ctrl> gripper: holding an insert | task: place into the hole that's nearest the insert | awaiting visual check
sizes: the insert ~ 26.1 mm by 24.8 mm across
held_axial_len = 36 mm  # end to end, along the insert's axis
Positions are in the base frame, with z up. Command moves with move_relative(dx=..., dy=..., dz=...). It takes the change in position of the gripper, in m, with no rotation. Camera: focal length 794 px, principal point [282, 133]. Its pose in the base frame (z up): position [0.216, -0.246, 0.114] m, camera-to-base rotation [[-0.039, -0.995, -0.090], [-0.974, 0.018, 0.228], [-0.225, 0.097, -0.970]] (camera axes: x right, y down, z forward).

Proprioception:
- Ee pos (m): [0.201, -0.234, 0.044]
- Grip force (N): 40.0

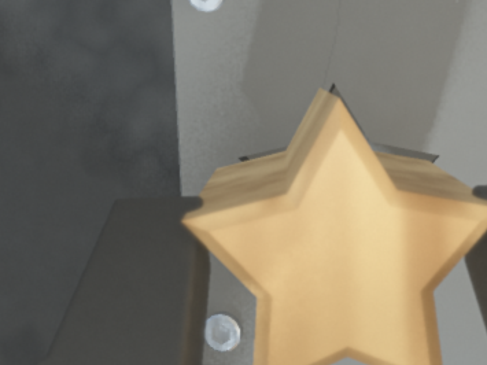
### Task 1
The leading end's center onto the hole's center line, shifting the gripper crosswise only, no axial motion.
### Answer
move_relative(dx=0.000, dy=-0.001, dz=0.000)
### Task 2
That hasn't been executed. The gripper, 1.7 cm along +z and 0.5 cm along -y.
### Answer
move_relative(dx=0.000, dy=-0.005, dz=0.017)
